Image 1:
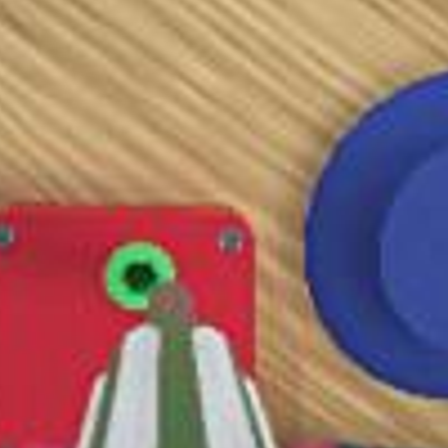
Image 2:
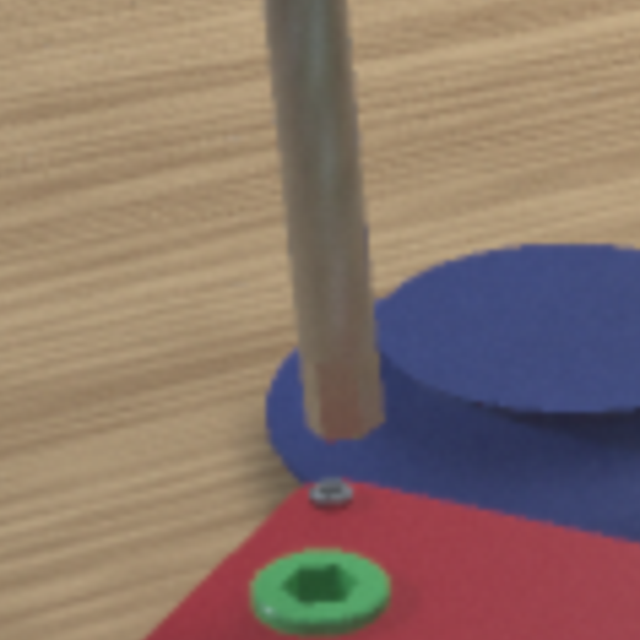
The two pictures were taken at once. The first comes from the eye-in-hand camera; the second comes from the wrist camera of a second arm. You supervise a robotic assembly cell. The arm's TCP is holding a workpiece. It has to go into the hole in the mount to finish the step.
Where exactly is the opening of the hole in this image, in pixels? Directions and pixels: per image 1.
(139, 277)

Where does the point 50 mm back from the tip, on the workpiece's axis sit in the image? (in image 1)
(172, 347)

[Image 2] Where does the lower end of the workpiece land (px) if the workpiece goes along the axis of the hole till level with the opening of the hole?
(350, 557)

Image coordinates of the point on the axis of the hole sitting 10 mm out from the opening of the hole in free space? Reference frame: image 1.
(138, 287)

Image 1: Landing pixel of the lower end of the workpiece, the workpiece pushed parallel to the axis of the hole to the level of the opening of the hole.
(169, 280)

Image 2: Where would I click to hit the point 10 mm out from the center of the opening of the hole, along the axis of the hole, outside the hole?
(317, 508)

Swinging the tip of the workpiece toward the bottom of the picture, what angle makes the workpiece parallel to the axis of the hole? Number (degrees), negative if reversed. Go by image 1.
-3

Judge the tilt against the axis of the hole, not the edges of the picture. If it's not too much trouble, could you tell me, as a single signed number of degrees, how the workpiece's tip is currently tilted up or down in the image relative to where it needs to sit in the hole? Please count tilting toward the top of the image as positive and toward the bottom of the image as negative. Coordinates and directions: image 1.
-3°

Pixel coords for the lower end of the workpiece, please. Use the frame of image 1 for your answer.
(170, 297)

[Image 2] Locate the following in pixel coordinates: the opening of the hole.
(320, 584)

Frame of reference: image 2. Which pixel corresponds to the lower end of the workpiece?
(345, 426)

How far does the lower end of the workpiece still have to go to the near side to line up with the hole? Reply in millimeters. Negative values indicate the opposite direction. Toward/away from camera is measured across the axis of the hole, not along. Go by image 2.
5.7

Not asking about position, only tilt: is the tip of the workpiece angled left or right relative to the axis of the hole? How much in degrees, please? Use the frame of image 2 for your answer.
right, 3°
